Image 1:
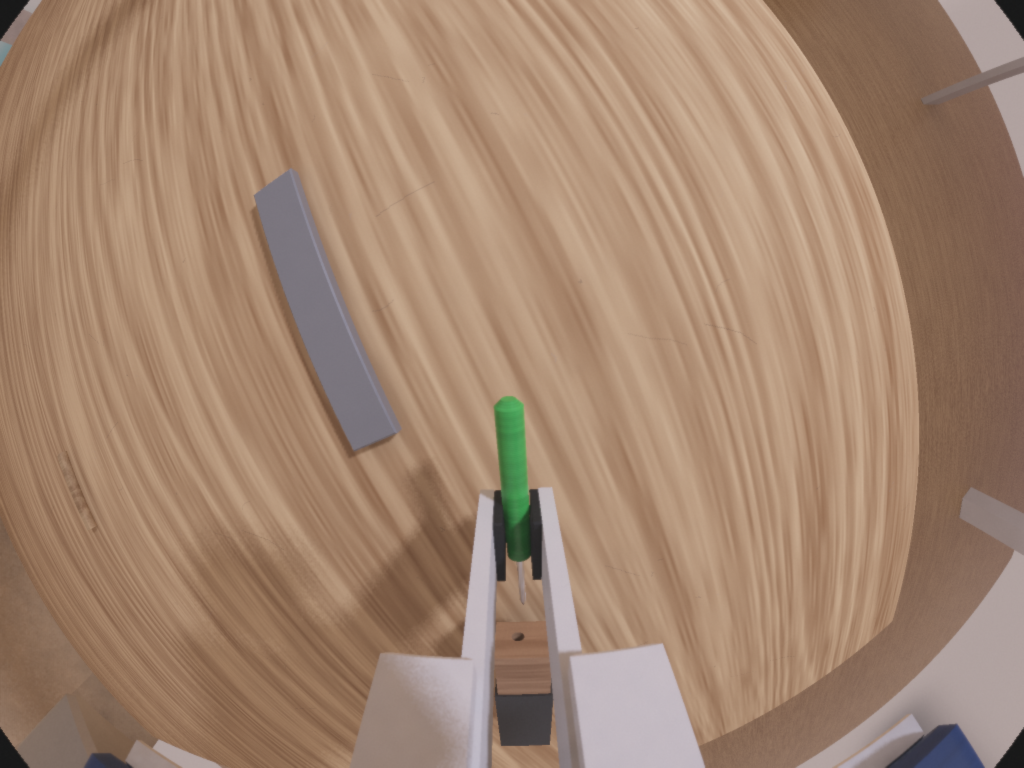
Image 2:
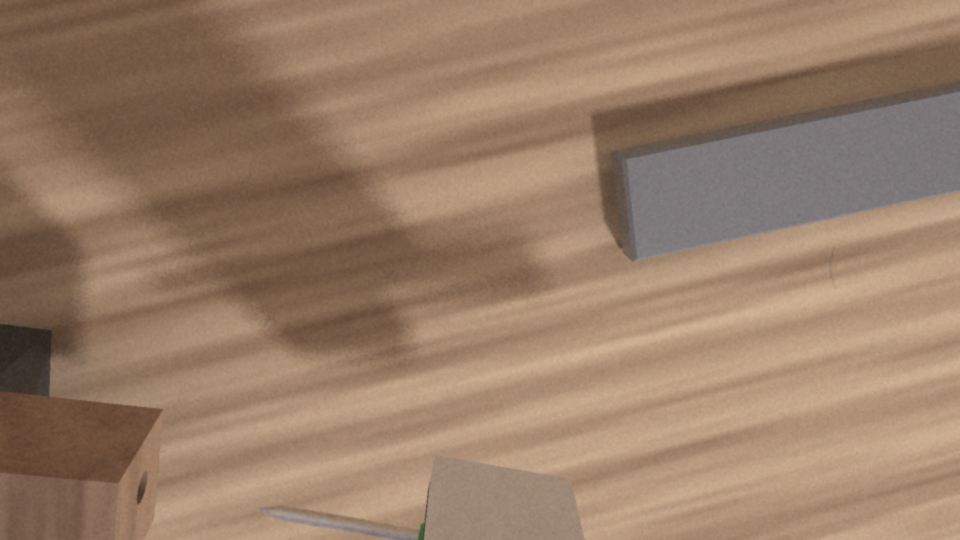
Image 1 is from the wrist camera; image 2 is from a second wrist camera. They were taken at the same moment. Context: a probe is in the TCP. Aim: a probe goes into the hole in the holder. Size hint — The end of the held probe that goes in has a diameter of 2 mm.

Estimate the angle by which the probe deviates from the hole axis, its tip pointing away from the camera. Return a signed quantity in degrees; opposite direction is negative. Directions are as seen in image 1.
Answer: 10

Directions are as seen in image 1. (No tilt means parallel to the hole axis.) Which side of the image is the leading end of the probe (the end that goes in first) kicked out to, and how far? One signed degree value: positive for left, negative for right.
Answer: -2°

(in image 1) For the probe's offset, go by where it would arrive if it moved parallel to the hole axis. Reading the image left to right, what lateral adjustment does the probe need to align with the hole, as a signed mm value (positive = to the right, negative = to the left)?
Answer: -2.0 mm

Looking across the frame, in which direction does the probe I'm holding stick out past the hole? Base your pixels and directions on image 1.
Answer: To the right.
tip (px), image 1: (523, 604)
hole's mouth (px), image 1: (518, 636)
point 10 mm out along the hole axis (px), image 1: (517, 616)
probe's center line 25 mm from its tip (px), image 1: (519, 549)
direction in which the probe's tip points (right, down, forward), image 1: [0.06, 0.94, 0.34]
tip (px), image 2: (258, 508)
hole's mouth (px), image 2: (142, 487)
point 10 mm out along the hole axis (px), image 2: (222, 494)
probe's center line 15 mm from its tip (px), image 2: (368, 527)
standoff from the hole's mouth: 14.8 mm
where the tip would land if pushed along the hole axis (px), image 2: (142, 498)
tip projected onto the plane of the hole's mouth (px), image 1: (524, 635)

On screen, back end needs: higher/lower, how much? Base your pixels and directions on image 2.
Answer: Higher, 5°

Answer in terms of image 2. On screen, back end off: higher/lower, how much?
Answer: Lower, 5°
